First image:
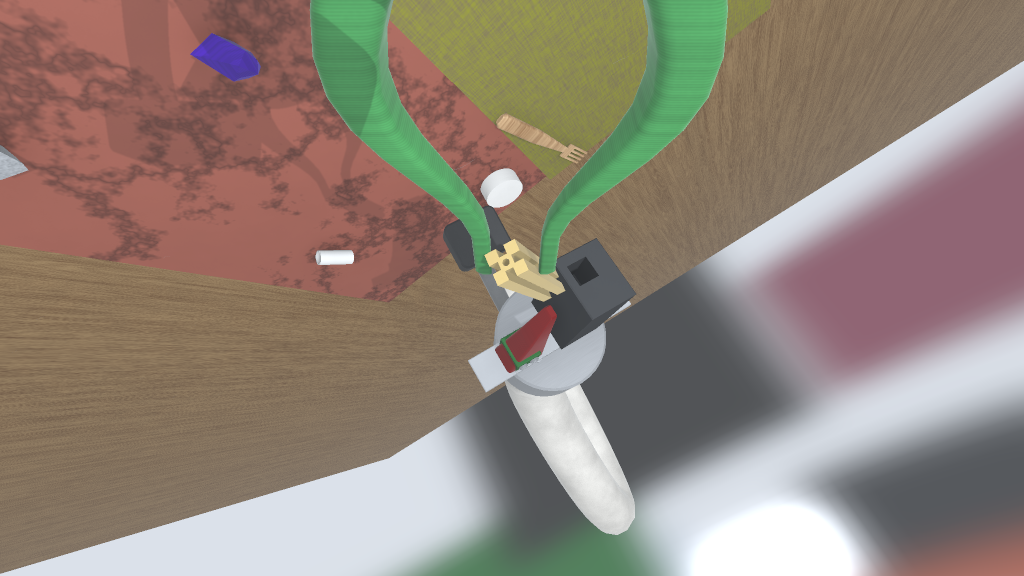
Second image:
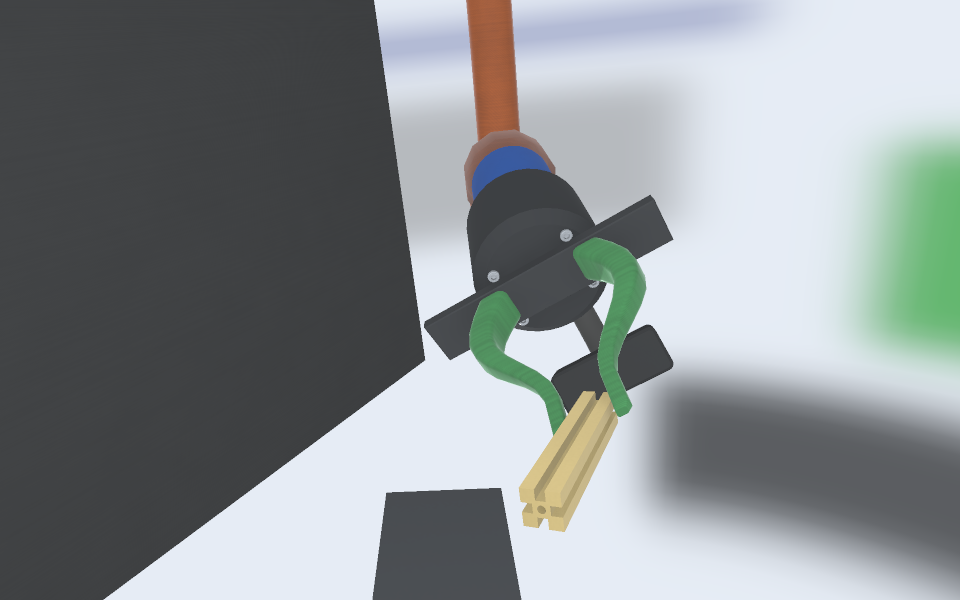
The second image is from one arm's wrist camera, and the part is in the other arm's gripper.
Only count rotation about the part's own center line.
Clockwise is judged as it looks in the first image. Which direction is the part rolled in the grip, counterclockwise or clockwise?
counterclockwise
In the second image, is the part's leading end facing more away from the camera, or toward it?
toward
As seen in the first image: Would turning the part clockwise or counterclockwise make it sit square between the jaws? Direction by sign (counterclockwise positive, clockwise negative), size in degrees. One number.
-24
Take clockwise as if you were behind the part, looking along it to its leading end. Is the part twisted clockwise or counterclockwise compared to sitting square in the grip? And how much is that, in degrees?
24° counterclockwise
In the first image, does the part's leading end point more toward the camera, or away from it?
away
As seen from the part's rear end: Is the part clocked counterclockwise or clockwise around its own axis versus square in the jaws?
counterclockwise
